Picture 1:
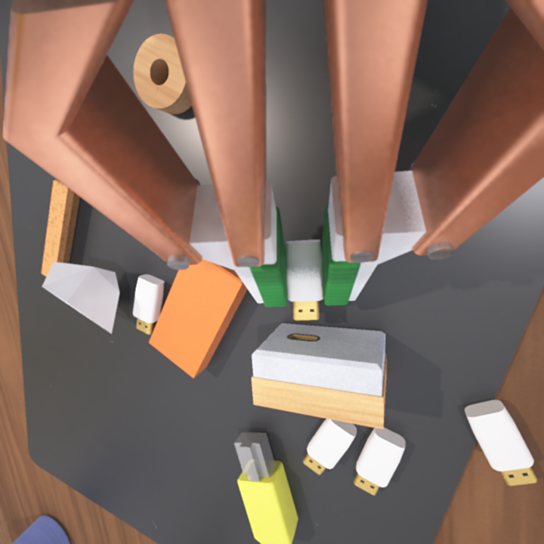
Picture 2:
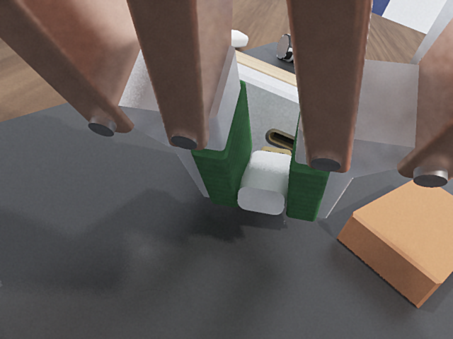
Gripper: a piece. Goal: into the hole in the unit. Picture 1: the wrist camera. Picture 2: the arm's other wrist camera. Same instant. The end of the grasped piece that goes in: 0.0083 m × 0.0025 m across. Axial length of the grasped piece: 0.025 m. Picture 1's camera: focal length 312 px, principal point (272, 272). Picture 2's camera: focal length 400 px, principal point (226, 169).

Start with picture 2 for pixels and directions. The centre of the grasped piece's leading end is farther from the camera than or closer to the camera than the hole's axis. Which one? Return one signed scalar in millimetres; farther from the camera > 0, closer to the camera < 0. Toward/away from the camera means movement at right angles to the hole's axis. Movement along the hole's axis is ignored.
0.9
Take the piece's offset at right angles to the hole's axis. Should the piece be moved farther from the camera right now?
No
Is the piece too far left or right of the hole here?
left
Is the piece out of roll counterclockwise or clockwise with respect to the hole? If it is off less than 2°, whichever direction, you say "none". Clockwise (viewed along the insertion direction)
Counterclockwise
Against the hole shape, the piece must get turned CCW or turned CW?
CW
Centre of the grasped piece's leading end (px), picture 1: (306, 319)
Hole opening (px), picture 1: (303, 337)
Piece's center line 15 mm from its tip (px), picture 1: (304, 273)
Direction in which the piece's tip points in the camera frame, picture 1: [0.07, 0.98, 0.20]
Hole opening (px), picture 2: (283, 141)
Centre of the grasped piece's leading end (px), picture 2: (276, 151)
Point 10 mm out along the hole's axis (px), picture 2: (279, 156)
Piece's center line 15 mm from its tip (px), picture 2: (267, 178)
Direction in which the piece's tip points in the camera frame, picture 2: [0.24, -0.47, 0.85]
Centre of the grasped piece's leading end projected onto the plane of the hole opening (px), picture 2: (279, 142)
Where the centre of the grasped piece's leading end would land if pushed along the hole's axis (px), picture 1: (307, 336)
